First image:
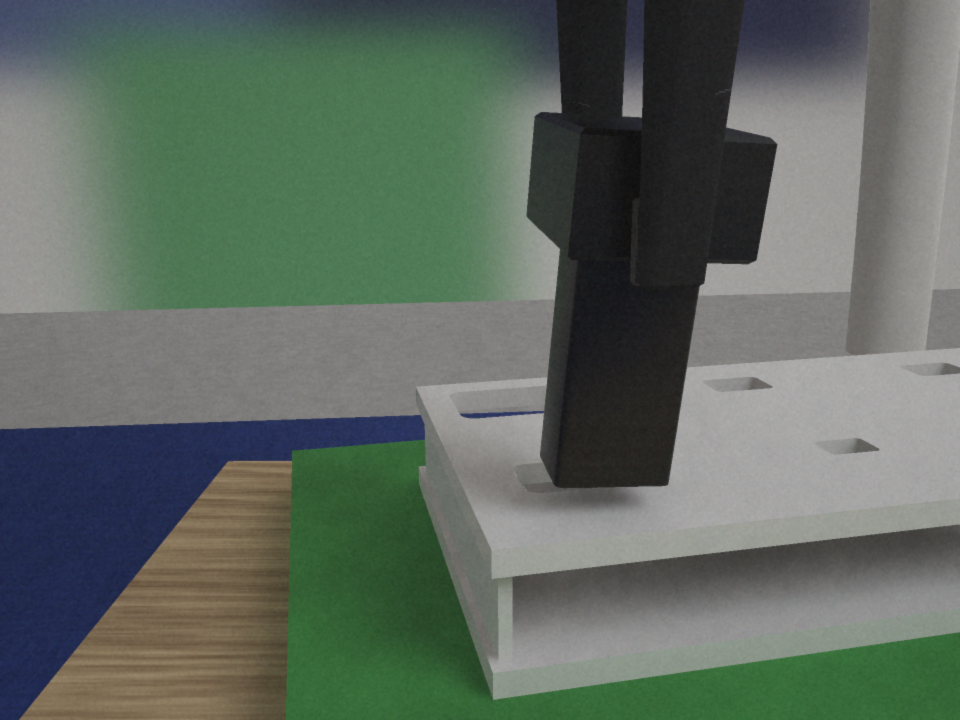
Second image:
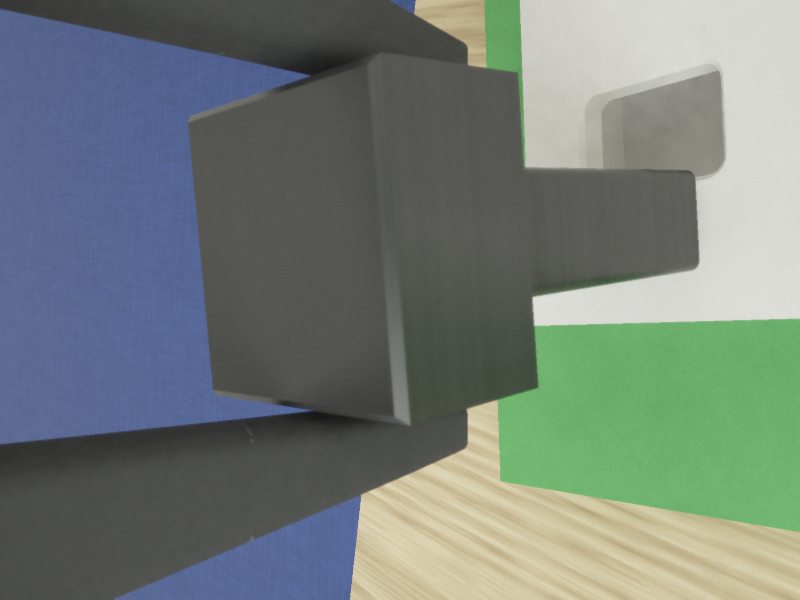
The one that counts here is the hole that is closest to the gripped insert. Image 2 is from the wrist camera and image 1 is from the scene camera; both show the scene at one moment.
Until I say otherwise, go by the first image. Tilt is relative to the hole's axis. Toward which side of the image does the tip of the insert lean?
Left
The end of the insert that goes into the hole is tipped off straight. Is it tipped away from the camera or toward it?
away
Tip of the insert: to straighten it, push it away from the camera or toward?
Toward
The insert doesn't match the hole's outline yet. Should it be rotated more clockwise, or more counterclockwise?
It should be rotated more counterclockwise.
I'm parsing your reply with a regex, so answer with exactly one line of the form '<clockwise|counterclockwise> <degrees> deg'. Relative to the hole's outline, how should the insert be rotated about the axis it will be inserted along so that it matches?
counterclockwise 3 deg
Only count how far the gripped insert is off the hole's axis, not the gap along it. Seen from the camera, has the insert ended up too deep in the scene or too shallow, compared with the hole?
Too shallow
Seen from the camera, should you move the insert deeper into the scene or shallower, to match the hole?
Deeper
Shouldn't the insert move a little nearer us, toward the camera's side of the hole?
No
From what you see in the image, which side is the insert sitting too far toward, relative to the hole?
The right
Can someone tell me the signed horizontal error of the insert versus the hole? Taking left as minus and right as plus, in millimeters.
+6.0 mm
